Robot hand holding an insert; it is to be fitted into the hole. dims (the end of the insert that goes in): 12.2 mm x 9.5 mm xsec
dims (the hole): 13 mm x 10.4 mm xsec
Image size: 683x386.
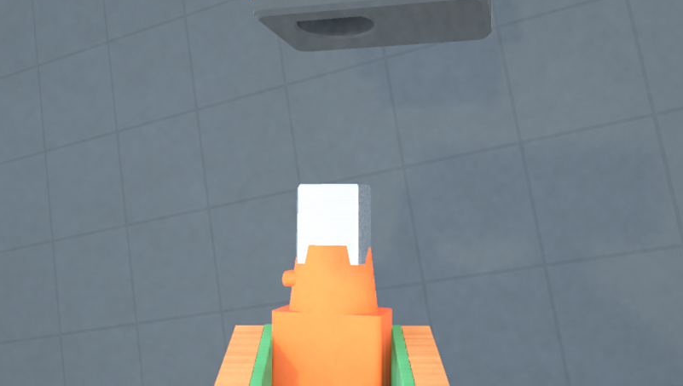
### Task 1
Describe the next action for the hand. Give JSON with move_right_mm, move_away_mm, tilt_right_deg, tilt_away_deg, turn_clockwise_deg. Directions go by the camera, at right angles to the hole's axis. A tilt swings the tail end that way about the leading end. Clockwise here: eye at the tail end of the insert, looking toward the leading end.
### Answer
{"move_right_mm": 0.0, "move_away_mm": 0.1, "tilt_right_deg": 0, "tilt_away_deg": 0, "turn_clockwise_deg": 0}
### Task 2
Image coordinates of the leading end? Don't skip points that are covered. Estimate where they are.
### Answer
(334, 185)
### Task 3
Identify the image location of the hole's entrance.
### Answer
(335, 27)
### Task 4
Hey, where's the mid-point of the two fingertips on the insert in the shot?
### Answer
(332, 356)
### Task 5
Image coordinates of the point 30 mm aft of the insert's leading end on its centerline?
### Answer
(332, 371)
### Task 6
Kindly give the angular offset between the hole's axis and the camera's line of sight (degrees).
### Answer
72°
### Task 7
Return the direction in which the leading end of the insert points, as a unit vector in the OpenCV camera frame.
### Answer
[0.01, -1.00, 0.07]
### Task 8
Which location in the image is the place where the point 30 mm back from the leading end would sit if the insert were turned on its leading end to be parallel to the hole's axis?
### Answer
(332, 371)
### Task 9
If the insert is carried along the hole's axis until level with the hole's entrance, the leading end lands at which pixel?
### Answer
(335, 26)
